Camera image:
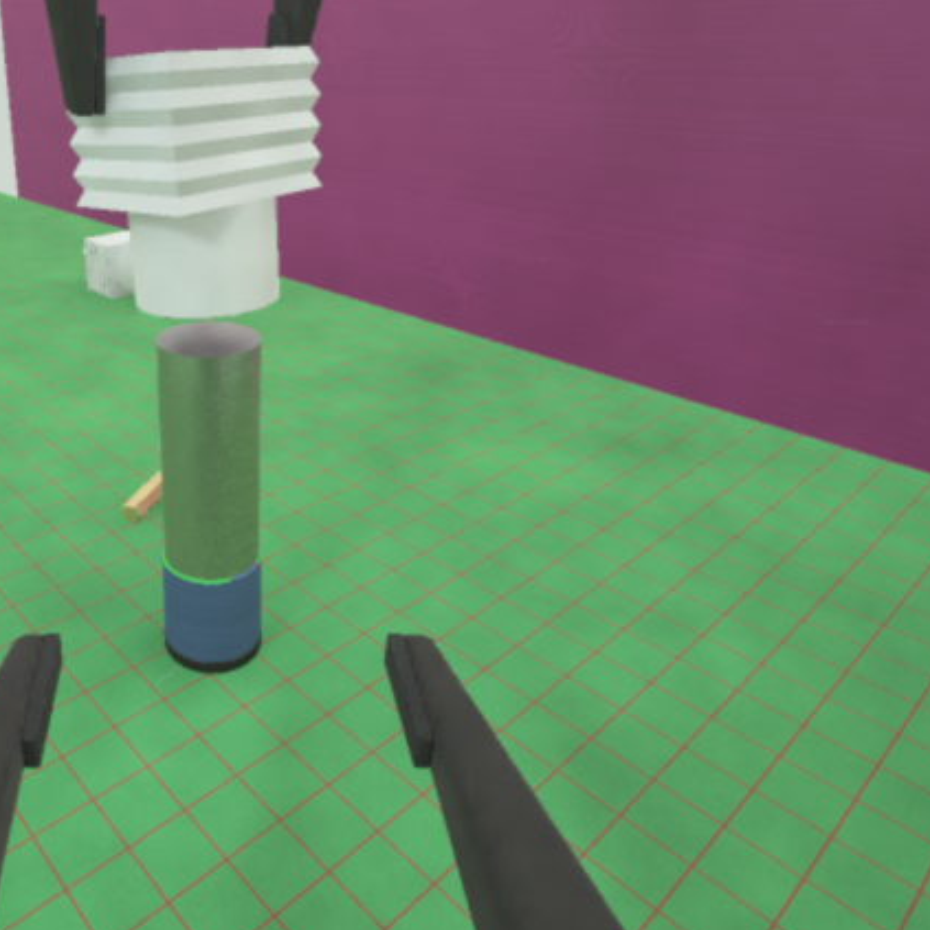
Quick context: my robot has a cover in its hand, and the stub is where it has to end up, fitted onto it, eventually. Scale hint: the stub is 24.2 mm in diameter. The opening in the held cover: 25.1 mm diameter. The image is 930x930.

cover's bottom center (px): [207, 298]
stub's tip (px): [208, 338]
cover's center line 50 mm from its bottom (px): [192, 75]
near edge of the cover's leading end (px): [207, 318]
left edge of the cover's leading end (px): [136, 303]
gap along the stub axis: 7 mm
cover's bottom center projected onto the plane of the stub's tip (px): [208, 327]
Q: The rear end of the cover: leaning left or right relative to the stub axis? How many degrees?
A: left, 2.8°
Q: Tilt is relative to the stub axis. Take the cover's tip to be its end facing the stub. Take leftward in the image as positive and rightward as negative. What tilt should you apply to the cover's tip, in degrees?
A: 2.8°
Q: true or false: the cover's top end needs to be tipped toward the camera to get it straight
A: true
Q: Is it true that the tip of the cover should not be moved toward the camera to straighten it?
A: Yes
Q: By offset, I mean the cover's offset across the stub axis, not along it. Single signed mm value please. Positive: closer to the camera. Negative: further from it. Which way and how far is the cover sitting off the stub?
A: -8
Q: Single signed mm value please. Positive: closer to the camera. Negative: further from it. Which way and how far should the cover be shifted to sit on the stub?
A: 8
